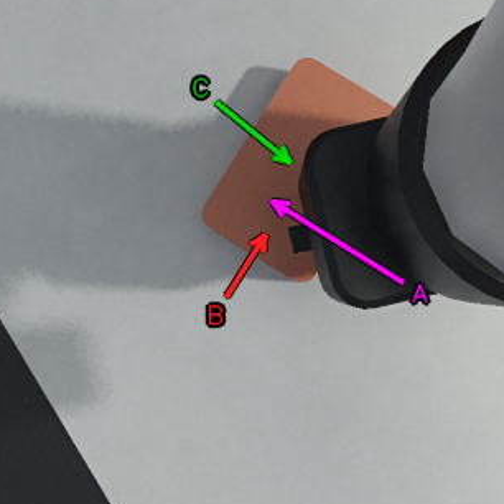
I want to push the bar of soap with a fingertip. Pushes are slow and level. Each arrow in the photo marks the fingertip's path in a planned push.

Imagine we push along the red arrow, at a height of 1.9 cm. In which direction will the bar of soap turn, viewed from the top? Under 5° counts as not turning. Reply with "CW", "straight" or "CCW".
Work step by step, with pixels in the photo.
The push goes from (227, 295) to (264, 235).
In the photo, it goes mostly up.
The center of mass is at (303, 172).
The push's line passes through the center of mass.
Pushing up, through the center of mass, slides it with almost no turn.
Answer: straight
